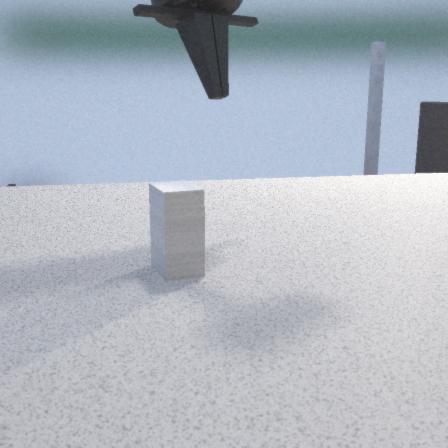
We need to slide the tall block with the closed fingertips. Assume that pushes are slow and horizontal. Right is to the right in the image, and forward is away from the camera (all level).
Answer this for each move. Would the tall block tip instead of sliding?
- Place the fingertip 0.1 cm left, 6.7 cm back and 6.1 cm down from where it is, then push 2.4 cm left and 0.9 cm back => Yes
